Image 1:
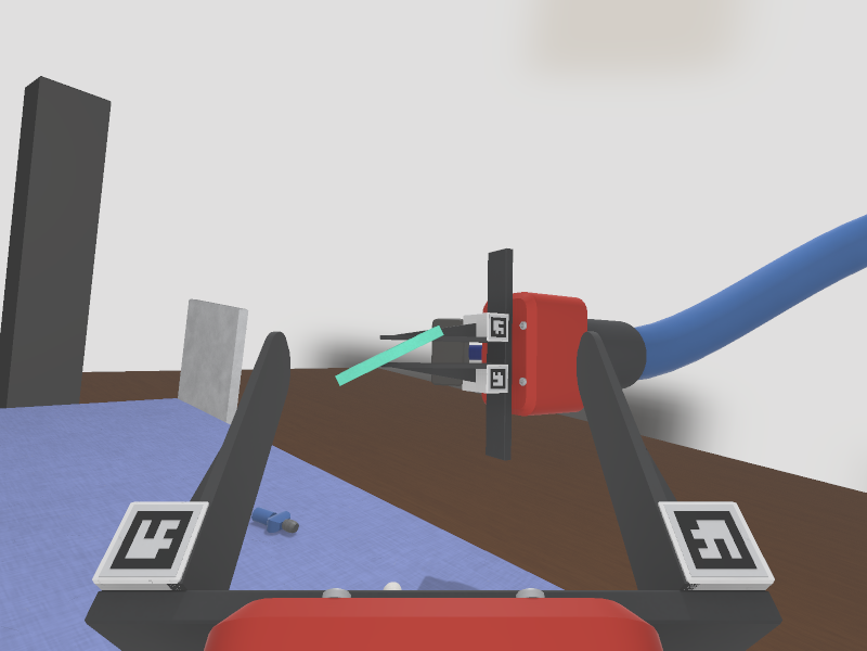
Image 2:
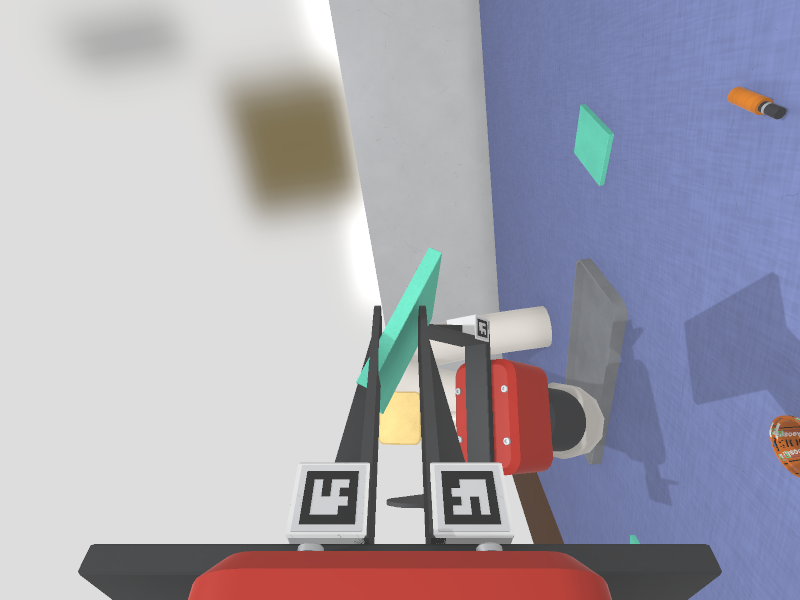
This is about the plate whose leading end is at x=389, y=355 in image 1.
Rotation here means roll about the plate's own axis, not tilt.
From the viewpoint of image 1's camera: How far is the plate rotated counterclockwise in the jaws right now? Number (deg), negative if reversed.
27
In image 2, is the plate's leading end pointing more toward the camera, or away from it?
away
